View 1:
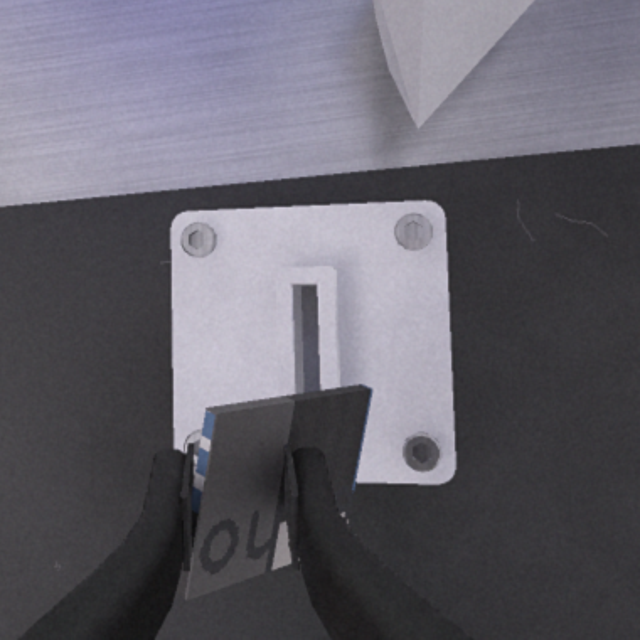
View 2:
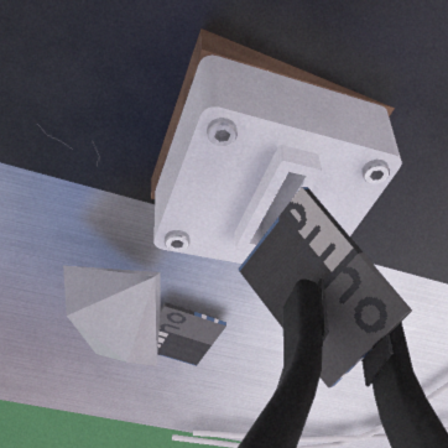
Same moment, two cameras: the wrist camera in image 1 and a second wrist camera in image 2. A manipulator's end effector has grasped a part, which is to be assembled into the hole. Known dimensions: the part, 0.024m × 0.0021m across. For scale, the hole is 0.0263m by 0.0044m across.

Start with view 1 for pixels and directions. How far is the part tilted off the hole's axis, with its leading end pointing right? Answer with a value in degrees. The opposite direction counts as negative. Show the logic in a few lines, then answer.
Leading end at (353, 464)
30 mm back along its center line: (206, 502)
If it were straight, that would be at (337, 510)
The difference has a component of 136.7 px left
At about 8.4 px/mm, that's 136.7 / 8.4 = 16.3 mm
Its rear end leans asin(16.3 / 30) = 33° that way, so its leading end points right
So: 33
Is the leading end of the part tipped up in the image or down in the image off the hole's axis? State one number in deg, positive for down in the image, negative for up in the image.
-2
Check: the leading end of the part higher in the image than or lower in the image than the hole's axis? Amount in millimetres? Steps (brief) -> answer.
Leading end at (353, 464), hole at (306, 359)
Gap along the axis ≈ 19.6 mm
Pushed straight in, it lands at (360, 444)
Its miss has a component of 83.2 px down in the image
Scale that way ≈ 5.94 px/mm
Offset = 83.2 / 5.94 = 14.0 mm
So: 14.0 mm lower
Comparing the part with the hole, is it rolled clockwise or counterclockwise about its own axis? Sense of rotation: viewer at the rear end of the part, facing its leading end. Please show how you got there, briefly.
Across its leading end, its midline runs from (339, 540) to (368, 386)
Matched to the hole, that would run from (356, 547) to (350, 381)
So it's rolled about 15° clockwise
So: clockwise
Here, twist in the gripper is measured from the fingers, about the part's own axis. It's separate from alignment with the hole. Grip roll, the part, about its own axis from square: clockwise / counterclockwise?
clockwise
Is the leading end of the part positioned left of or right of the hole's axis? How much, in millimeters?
9.0 mm right
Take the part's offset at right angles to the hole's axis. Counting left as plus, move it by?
9.0 mm
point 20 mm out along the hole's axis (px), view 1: (291, 367)
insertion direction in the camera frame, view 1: [0.23, 0.08, 0.97]
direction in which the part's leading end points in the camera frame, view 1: [0.72, 0.03, 0.69]
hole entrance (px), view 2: (276, 212)
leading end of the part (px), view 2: (270, 229)
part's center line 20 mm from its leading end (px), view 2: (330, 303)
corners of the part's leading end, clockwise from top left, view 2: (301, 186), (307, 186), (243, 267), (237, 269)
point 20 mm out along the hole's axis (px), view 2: (283, 278)
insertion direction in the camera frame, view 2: [-0.10, -0.82, 0.57]
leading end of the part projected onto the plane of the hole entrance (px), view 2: (263, 162)
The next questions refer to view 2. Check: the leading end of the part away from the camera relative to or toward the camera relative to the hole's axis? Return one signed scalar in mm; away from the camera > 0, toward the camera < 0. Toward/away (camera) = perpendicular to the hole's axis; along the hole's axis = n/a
-16.6
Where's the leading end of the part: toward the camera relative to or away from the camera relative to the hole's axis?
toward
